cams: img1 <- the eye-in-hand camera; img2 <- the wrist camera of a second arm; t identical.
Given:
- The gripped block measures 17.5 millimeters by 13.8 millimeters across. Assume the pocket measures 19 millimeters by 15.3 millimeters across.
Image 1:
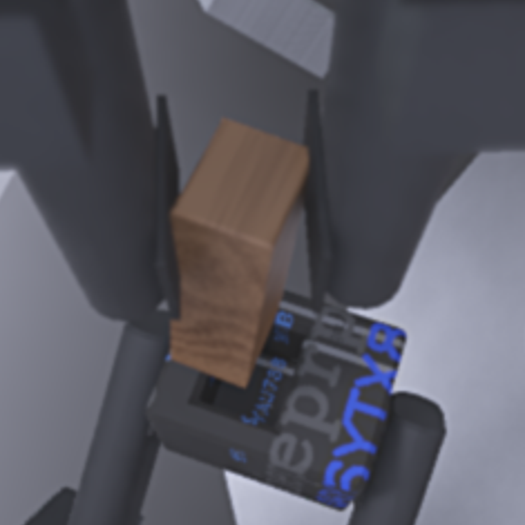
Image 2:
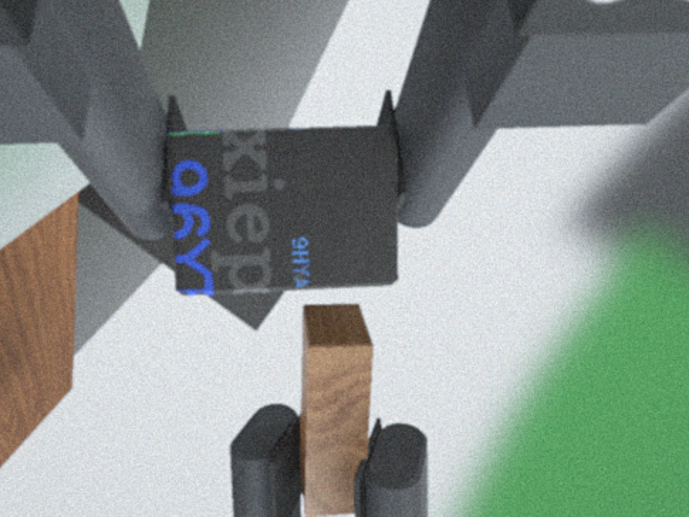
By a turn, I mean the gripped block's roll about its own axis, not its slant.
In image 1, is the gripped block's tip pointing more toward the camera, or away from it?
Away

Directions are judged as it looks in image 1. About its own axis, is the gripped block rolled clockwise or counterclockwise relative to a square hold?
Clockwise
